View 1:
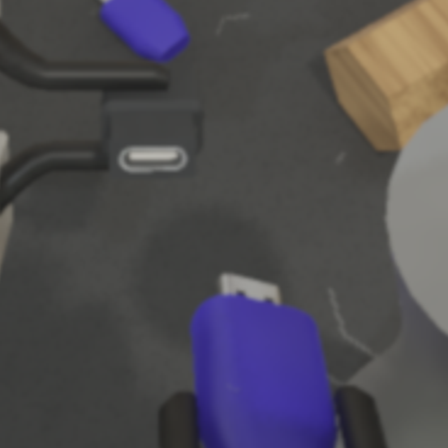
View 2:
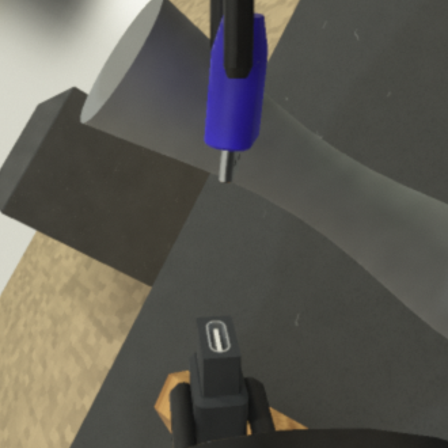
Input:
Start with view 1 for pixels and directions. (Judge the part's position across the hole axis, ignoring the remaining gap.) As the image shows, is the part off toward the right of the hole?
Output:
Yes

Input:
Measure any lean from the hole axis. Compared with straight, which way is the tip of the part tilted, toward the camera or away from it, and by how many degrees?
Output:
Toward the camera, 5°

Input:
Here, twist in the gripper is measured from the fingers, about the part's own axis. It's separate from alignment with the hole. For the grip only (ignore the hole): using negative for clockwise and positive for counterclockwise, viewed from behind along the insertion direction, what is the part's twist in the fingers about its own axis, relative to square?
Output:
-20°

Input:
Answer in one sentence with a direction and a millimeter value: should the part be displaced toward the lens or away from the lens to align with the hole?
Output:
It should be displaced 4 mm toward the lens.

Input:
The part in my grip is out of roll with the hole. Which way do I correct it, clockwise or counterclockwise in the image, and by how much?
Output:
Counterclockwise, by 20°.

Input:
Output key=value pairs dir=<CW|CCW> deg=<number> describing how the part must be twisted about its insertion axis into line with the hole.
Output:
dir=CCW deg=20

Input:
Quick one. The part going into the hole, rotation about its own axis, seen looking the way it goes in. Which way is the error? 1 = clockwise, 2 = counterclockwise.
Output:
1
